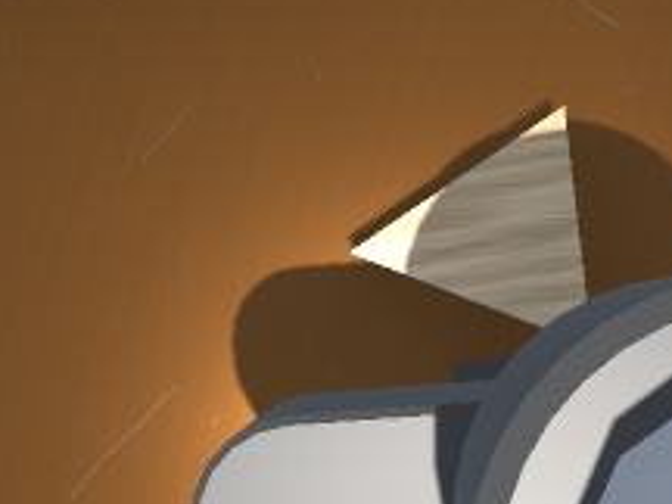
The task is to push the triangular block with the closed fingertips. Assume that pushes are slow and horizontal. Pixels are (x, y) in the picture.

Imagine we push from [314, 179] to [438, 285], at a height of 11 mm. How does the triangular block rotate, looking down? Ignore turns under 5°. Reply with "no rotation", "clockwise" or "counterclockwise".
counterclockwise
